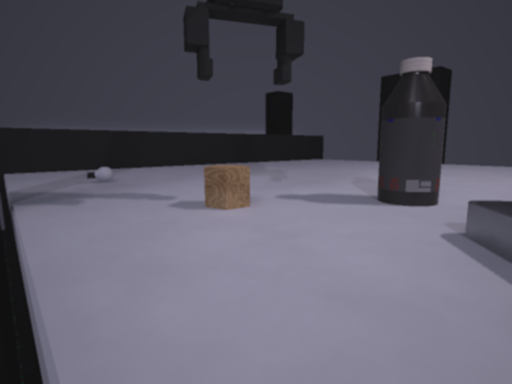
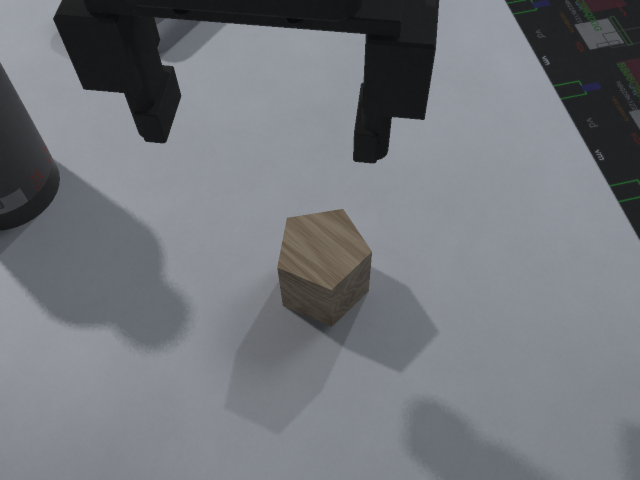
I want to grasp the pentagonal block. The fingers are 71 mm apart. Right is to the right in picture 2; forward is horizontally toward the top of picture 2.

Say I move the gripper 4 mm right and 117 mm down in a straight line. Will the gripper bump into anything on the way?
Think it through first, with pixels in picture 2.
Path of the gripper's tip: (264, 127) to (292, 275)
Height above the table: 129 mm to 11 mm
After 88 mm, a finger hits the pentagonal block at (361, 236).
Answer: Yes.
